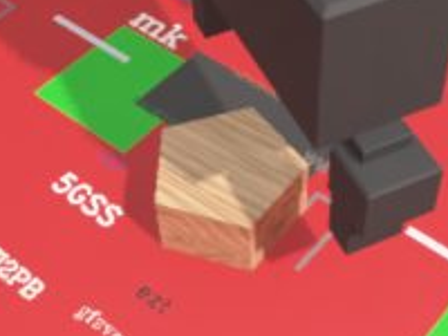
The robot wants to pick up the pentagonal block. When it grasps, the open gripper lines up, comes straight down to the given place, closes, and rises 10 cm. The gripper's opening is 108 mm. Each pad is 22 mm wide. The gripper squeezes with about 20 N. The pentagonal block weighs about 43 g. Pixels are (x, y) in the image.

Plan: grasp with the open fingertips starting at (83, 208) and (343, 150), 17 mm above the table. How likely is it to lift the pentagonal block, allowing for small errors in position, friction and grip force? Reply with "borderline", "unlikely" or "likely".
likely
